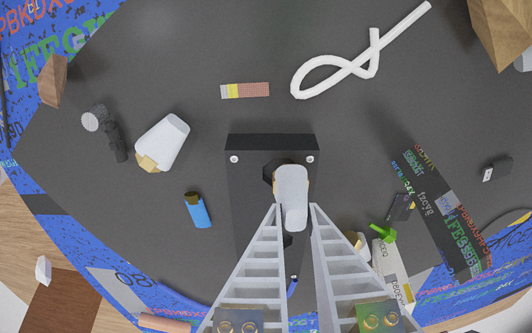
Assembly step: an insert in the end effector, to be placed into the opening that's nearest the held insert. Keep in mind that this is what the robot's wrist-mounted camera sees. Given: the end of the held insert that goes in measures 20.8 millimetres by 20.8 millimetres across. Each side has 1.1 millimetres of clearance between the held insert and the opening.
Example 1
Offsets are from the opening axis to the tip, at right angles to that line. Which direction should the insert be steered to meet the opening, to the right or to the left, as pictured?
It should be steered to the left.
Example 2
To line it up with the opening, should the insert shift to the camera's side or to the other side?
the camera's side
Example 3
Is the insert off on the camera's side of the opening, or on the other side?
the other side
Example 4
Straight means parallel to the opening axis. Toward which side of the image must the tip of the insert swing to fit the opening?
Right
